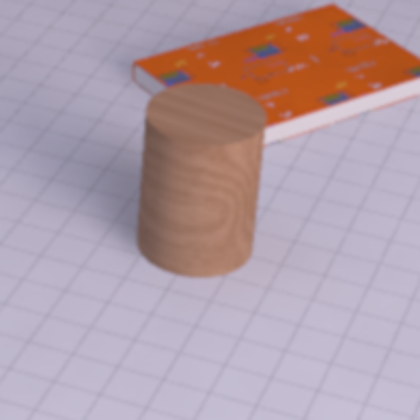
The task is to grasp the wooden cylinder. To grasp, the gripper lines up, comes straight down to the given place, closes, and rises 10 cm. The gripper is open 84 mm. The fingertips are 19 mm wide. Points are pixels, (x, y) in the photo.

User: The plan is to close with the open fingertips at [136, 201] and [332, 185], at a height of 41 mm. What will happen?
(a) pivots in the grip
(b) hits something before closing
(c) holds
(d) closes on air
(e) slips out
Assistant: e
